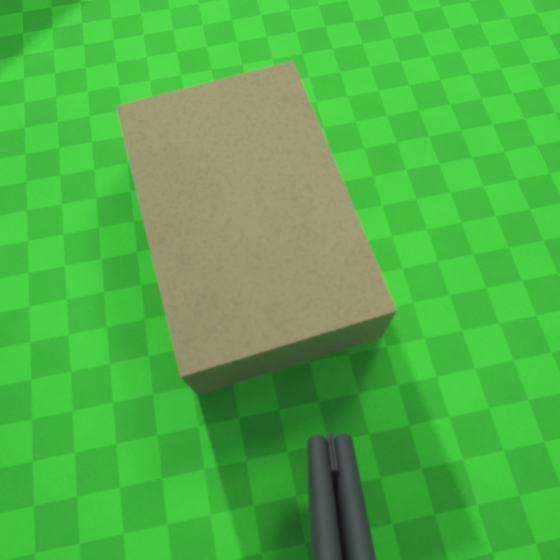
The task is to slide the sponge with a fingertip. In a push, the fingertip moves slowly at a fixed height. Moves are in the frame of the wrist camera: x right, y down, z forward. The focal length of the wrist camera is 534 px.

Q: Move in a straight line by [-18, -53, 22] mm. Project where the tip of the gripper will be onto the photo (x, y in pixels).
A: [266, 275]

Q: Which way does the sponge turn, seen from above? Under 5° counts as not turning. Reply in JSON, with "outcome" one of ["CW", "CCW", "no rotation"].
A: {"outcome": "no rotation"}

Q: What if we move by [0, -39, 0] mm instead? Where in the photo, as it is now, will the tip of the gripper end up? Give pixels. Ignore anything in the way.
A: [330, 326]
